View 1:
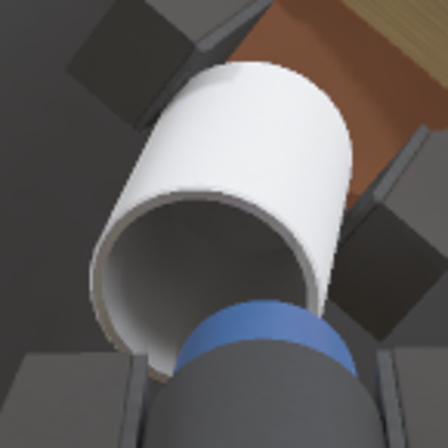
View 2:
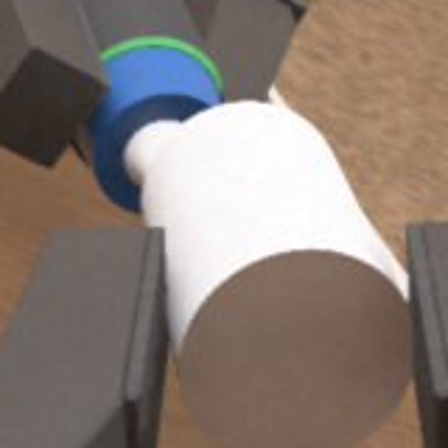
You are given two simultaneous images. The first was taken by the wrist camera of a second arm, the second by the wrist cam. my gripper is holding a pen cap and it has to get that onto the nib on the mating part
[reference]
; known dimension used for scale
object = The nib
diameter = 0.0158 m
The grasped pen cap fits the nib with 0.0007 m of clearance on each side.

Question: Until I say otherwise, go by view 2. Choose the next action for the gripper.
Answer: Tilt the pen cap's tail end 3° to the right and 7° away from the viewer, pivoting on its leading end. Shift the pen cap 6 mm to the left and 2 mm toward the viewer. Then slide it straight on.
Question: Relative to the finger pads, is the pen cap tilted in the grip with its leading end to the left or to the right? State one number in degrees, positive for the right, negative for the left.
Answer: -11
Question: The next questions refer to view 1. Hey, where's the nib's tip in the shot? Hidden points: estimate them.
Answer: (265, 348)
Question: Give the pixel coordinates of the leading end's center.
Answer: (204, 294)
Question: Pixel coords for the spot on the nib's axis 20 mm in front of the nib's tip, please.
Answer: (266, 242)
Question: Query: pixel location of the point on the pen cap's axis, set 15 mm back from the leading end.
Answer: (232, 213)
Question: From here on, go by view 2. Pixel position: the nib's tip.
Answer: (174, 185)
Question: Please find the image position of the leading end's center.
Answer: (240, 194)
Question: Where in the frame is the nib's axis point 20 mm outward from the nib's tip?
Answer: (222, 313)
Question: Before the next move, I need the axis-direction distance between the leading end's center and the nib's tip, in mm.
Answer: 3
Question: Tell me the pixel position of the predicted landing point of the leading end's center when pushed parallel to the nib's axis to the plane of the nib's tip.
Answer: (233, 178)
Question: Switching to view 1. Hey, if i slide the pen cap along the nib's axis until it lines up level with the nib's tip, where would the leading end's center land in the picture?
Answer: (203, 309)
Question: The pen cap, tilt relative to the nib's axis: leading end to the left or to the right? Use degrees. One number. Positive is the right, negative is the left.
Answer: -7
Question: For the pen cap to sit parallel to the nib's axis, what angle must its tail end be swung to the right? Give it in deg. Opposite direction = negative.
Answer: -7
